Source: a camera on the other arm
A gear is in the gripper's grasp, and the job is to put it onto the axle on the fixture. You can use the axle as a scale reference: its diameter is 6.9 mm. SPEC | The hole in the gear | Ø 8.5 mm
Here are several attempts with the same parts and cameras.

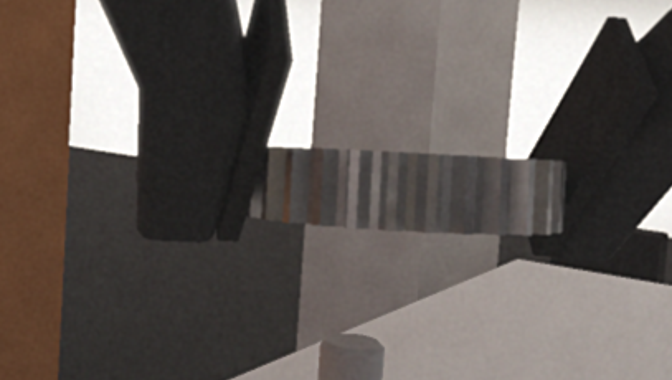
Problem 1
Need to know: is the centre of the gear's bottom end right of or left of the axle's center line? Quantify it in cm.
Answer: right, 0.41 cm

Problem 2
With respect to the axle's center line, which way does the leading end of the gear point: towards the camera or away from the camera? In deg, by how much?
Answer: towards, 6.7°

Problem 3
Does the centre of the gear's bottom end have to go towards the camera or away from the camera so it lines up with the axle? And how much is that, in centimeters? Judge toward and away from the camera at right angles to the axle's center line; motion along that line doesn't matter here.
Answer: towards, 0.10 cm

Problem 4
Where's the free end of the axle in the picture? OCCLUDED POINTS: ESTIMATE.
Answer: (352, 341)

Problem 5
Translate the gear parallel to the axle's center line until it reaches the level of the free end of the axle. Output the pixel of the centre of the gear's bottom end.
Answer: (391, 341)

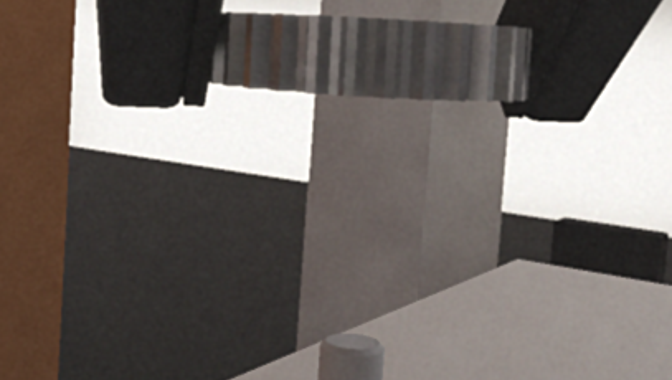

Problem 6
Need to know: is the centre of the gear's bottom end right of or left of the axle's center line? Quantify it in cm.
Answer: left, 0.05 cm

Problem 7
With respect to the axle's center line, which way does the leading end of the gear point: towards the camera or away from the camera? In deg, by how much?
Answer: towards, 0.7°

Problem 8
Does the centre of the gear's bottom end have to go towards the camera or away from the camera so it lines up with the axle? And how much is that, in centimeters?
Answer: towards, 0.19 cm

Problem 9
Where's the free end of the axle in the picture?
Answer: (352, 341)

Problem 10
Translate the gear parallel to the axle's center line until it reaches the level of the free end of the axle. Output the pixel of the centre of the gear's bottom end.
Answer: (348, 335)

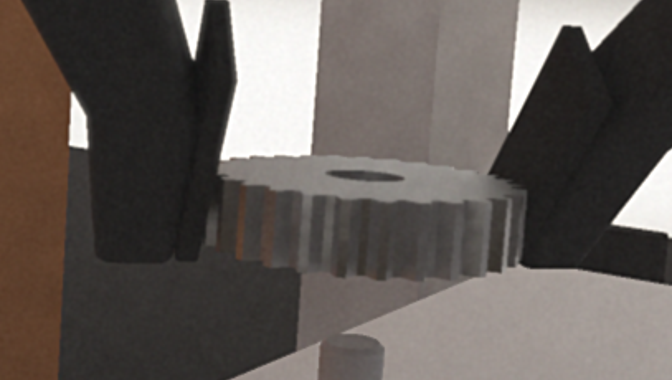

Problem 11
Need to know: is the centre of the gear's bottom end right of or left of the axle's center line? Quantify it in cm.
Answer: 0.00 cm

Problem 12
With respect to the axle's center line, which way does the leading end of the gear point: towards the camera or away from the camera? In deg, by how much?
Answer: 0.0°

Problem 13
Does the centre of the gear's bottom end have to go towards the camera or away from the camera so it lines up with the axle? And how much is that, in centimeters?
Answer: 0.00 cm

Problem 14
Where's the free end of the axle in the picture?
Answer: (352, 341)

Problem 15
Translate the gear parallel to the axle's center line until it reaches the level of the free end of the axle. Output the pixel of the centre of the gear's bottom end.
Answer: (352, 341)

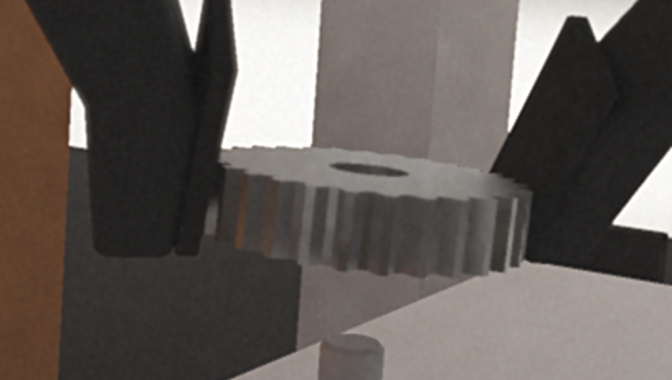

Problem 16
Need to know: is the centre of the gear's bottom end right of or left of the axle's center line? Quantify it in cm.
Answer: right, 0.01 cm

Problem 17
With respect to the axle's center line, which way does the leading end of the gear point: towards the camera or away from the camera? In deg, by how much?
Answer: 0.0°

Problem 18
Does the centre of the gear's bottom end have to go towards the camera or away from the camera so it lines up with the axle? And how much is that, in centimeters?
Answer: away, 0.16 cm

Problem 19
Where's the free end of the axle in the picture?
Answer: (352, 341)

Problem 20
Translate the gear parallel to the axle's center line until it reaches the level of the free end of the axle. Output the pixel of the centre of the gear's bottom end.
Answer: (353, 345)

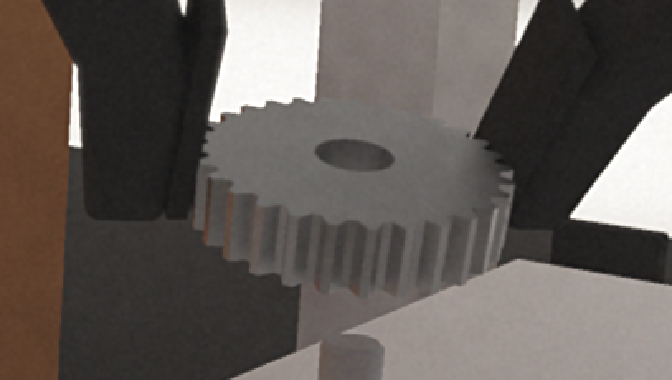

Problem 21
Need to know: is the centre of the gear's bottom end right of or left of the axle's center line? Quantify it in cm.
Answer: left, 0.16 cm

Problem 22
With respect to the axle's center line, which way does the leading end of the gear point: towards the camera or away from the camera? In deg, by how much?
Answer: away, 16.3°

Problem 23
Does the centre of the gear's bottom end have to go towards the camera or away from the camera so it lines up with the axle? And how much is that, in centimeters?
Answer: towards, 0.18 cm

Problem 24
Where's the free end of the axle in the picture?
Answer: (352, 341)

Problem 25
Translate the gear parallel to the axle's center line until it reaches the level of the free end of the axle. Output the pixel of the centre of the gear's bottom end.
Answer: (338, 335)

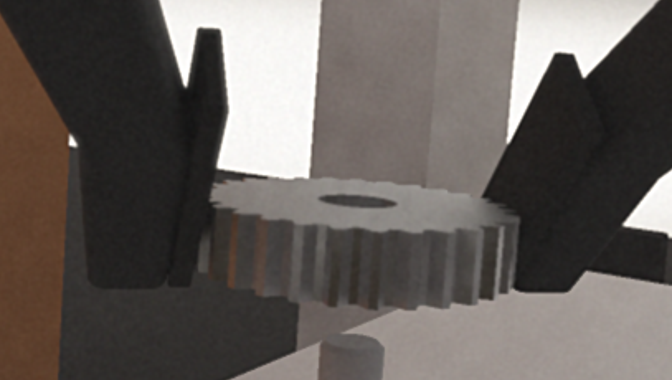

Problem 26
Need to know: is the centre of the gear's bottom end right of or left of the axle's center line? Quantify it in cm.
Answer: left, 0.06 cm

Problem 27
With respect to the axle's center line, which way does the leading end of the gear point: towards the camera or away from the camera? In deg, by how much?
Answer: 0.0°

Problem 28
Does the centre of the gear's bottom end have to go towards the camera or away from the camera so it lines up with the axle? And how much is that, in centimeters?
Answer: away, 0.02 cm

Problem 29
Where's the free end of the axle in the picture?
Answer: (352, 341)

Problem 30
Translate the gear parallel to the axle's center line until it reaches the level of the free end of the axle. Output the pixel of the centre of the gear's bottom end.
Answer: (347, 341)

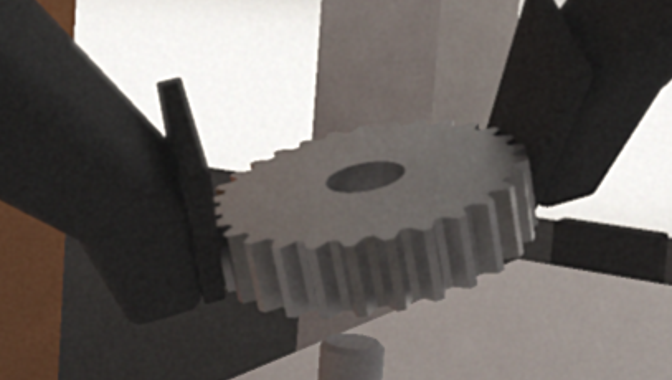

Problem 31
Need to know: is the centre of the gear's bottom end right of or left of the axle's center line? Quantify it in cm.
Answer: right, 0.18 cm

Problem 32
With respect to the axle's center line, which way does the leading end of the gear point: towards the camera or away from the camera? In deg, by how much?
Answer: away, 13.7°

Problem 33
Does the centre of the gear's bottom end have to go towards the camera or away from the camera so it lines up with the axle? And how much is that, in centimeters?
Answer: towards, 0.05 cm

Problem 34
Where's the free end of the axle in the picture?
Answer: (352, 341)

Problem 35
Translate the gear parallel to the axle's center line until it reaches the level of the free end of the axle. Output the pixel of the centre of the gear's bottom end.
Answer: (369, 341)

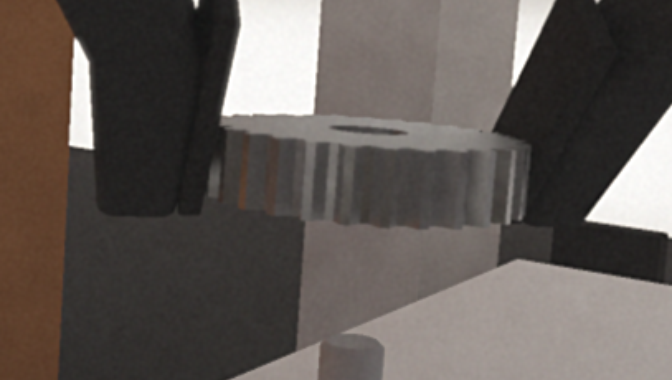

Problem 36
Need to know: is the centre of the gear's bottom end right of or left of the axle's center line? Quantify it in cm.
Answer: 0.00 cm

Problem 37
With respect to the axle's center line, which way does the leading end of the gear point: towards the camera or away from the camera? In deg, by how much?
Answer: 0.0°

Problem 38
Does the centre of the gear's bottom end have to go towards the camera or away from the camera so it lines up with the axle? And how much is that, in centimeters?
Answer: 0.00 cm

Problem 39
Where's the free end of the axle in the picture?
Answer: (352, 341)

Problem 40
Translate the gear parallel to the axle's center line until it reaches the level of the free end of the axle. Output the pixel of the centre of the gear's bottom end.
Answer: (352, 341)
